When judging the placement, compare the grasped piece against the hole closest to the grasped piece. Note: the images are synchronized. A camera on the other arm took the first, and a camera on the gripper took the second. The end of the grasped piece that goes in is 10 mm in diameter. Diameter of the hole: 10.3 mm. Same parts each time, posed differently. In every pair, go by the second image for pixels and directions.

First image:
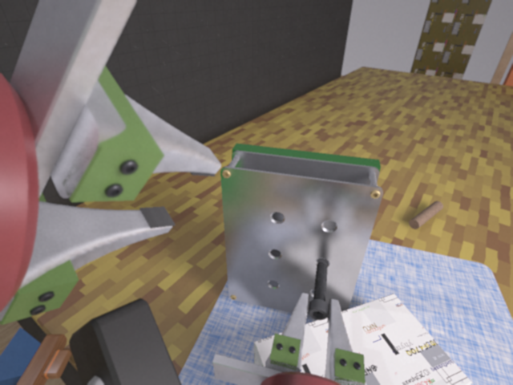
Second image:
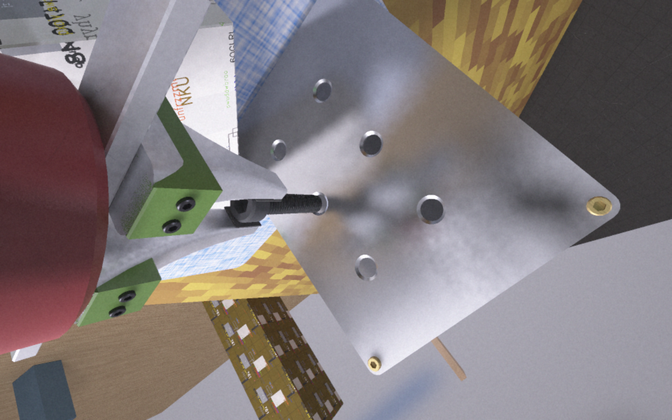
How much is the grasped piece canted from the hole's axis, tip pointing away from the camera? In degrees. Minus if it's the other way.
0
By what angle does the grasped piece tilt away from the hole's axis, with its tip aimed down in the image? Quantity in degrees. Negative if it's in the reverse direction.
0
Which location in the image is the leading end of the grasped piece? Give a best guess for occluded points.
(315, 203)

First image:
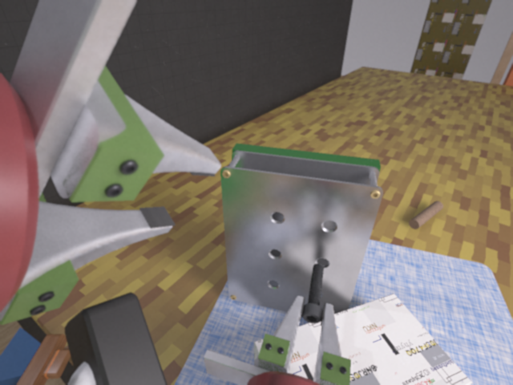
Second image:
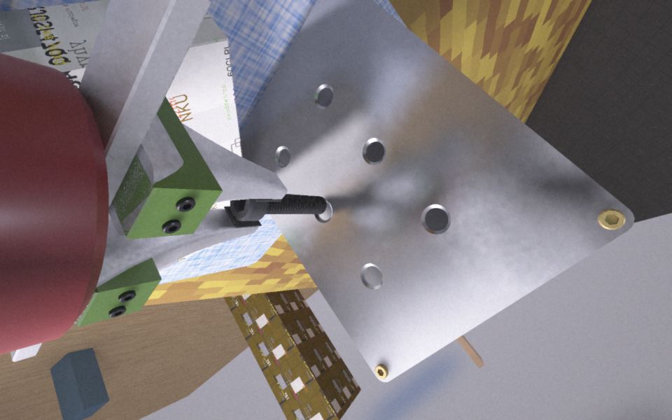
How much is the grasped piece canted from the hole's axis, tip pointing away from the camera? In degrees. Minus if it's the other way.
-2
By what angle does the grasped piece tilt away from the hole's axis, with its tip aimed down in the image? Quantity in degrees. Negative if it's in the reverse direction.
4
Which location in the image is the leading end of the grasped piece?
(320, 205)

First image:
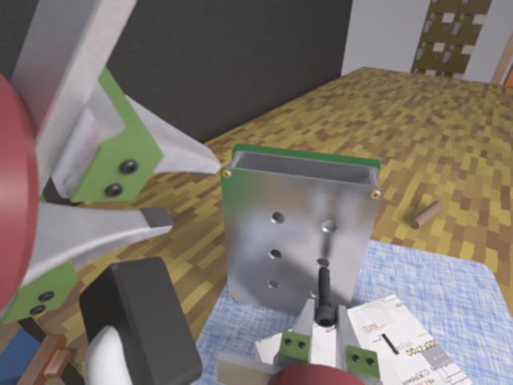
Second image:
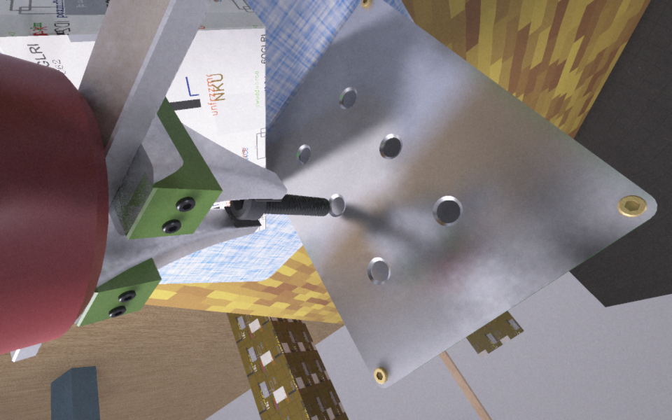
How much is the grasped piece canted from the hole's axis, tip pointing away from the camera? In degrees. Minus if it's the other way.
-1
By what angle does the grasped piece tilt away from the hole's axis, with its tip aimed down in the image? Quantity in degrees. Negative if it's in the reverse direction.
-4
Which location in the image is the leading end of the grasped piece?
(323, 207)

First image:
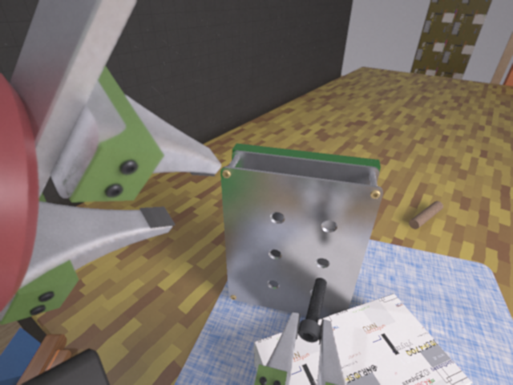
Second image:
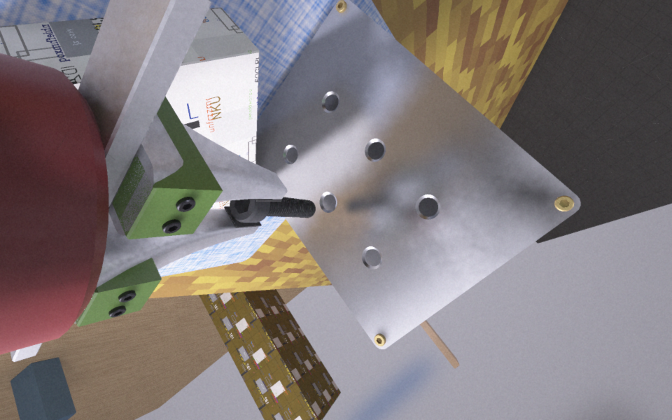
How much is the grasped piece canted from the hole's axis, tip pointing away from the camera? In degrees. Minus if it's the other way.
5
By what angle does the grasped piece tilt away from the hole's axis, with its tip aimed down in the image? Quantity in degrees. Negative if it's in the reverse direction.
5
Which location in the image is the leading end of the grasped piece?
(308, 209)

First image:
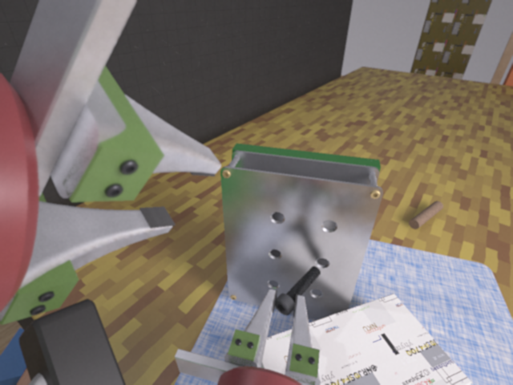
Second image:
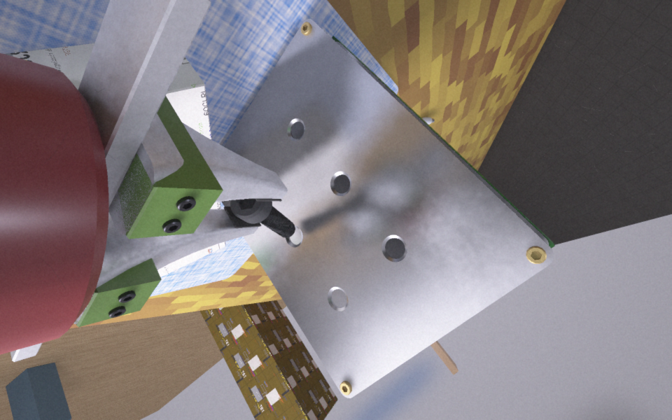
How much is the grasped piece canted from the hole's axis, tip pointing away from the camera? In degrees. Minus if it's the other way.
24
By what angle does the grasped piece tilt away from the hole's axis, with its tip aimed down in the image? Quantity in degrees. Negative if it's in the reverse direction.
16
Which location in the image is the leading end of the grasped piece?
(287, 229)
